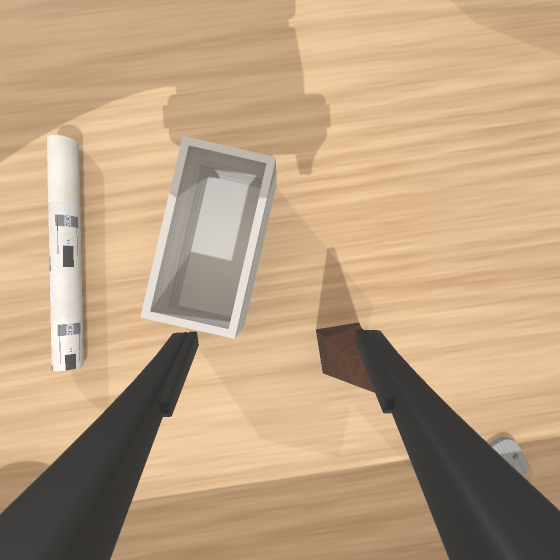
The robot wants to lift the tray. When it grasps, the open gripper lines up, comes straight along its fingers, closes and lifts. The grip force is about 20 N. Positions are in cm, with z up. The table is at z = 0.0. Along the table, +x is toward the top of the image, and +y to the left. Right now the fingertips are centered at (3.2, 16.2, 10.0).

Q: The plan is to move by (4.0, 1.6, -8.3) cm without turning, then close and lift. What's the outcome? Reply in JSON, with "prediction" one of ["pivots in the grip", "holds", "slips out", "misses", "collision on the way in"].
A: {"prediction": "holds"}
